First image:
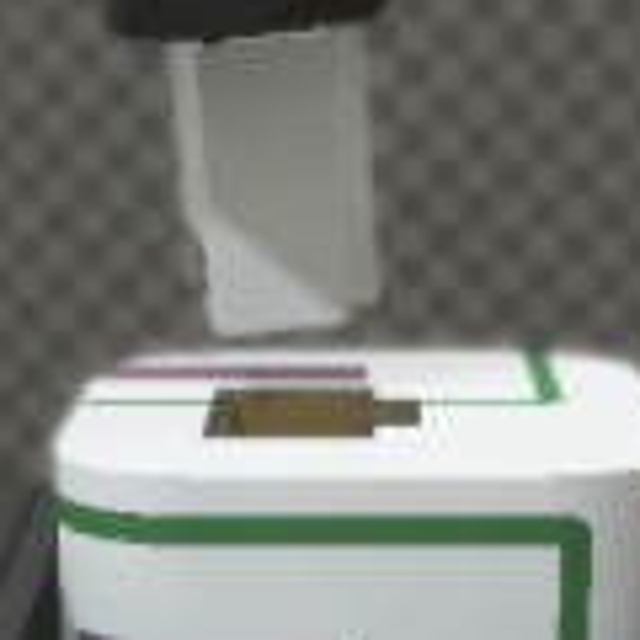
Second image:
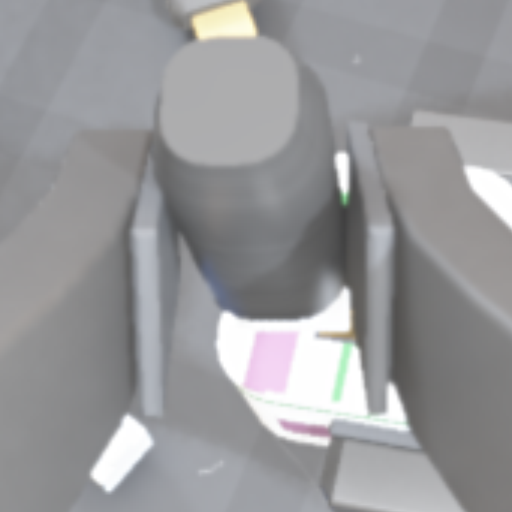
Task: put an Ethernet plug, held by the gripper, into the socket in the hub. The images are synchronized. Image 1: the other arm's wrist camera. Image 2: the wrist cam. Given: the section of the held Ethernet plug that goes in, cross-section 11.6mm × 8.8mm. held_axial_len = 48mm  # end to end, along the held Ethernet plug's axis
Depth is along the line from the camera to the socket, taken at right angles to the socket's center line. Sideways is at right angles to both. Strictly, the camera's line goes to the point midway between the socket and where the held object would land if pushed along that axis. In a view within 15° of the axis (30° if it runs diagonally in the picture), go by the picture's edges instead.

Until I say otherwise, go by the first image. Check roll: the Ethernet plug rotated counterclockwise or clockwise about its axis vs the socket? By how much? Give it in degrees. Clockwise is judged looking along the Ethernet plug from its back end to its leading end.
11° counterclockwise
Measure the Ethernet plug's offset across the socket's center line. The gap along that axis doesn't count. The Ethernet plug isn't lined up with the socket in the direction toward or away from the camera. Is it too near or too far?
Too far
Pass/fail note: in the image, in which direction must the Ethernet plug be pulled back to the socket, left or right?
Right
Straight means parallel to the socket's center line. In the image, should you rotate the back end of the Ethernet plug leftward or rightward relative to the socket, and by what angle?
Rightward, 4°
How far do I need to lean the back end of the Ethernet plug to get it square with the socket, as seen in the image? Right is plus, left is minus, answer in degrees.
4°
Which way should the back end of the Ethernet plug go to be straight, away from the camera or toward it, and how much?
Away from the camera, 7 degrees.
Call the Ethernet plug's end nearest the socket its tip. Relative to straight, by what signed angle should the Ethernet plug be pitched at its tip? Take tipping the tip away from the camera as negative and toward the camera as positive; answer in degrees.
+7°
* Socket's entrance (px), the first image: [292, 412]
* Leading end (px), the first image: [267, 305]
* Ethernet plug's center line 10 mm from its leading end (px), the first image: [252, 114]
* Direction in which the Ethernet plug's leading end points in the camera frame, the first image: [0.06, 0.93, 0.37]
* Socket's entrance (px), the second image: [380, 312]
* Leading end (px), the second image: [293, 300]
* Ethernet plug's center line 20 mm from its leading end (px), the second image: [271, 233]
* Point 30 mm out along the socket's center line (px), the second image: [330, 184]
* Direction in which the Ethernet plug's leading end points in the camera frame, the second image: [0.12, 0.39, 0.91]
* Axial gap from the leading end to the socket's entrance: 4.0 mm
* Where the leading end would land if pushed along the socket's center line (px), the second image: [300, 314]
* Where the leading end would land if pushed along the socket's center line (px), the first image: [267, 380]
